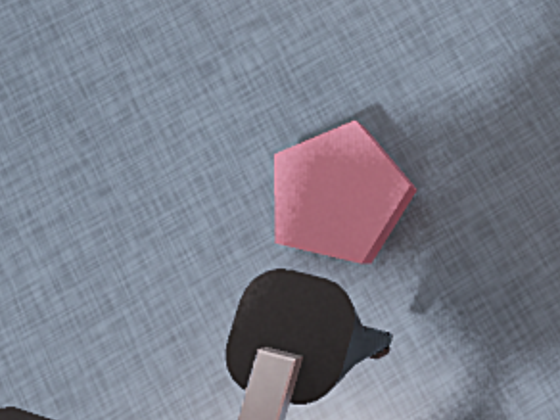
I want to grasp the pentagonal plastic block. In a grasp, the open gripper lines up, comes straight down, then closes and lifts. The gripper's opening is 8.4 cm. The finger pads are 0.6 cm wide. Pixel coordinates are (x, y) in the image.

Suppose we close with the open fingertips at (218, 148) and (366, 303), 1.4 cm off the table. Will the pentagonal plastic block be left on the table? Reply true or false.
true
